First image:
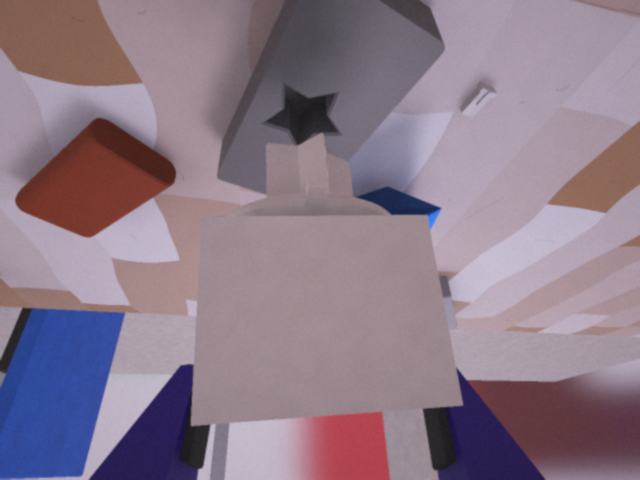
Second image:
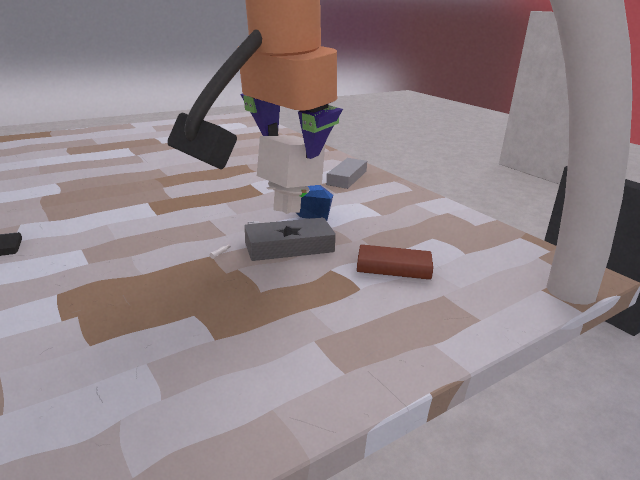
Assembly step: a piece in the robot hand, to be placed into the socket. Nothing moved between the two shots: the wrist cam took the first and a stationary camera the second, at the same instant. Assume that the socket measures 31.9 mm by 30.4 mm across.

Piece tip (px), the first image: (303, 160)
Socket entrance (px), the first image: (304, 118)
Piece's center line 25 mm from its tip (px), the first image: (307, 222)
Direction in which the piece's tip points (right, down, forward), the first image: [-0.07, -0.91, 0.41]
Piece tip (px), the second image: (286, 210)
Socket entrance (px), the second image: (289, 230)
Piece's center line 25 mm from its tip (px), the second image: (288, 189)
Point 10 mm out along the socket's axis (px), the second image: (289, 223)
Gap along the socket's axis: 28.9 mm
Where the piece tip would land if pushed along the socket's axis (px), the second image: (286, 232)
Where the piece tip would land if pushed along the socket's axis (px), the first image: (303, 107)
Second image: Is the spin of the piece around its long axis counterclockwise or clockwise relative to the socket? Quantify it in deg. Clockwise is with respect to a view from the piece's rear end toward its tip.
24° counterclockwise
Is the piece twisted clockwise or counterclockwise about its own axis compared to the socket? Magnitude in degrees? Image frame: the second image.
24° counterclockwise
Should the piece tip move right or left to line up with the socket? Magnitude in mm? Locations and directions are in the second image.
3.7 mm right
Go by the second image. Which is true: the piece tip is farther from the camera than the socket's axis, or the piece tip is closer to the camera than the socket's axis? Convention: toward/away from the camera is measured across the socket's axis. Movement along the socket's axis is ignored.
Closer
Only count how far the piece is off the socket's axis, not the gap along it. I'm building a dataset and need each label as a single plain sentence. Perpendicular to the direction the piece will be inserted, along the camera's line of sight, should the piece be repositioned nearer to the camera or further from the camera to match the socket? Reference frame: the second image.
It should be repositioned further from the camera.
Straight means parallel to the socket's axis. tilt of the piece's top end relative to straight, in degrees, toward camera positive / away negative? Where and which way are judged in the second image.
-7°
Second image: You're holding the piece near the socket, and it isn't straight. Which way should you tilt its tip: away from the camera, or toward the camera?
away
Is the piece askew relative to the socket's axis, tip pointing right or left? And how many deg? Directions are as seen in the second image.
4° left
